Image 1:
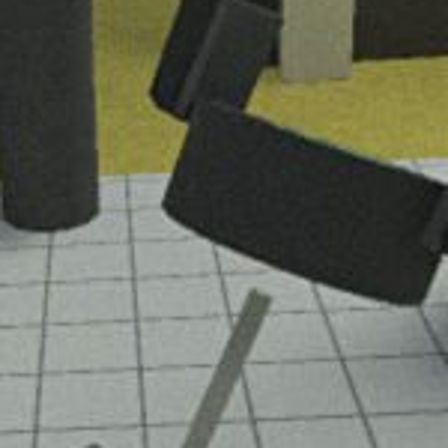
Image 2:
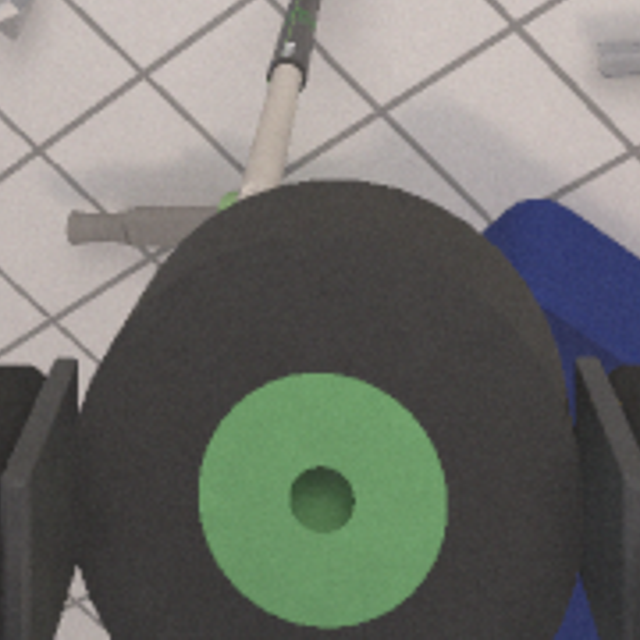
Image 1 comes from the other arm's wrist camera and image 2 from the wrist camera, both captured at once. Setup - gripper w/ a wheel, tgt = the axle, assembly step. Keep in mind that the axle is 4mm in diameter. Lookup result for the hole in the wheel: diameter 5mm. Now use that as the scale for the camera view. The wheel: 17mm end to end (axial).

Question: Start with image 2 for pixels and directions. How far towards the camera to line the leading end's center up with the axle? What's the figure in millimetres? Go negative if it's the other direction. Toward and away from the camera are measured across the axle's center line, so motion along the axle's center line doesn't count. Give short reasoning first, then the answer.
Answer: Image 2: leading end at [339, 403], axle at [256, 204]
Image 1: leading end at [289, 254], axle at [262, 291]
Let g be the gap along the axis, d the offset away from image 2's camera, and s the offset to the right in image 2
s ≈ 9.8 mm
In image 2 it looks 14.5 mm out along the axis: 0.31 g + 0.94 d - 0.11 s = 14.5
In image 1 it looks 6.3 mm out along the axis: 0.98 g - 0.17 d - 0.11 s = 6.3
Solving: g = 9.8 mm, d = 13.3 mm
Answer: 13.3
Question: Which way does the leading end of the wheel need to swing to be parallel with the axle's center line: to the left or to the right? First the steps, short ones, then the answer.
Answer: Leading end at [339, 403]
10 mm back along its center line: [329, 457]
If it were straight, that would be at [337, 460]
The difference has a component of 8.2 px to the left
At about 12.33 px/mm, that's 8.2 / 12.33 = 0.7 mm
Its back end leans asin(0.7 / 10) = 4° that way, so its leading end points to the right
Answer: Left
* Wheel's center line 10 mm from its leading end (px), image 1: [314, 189]
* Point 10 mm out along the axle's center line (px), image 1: [287, 234]
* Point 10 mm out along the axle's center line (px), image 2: [247, 240]
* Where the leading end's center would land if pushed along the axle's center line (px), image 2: [341, 355]
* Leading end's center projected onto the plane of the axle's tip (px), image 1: [261, 316]
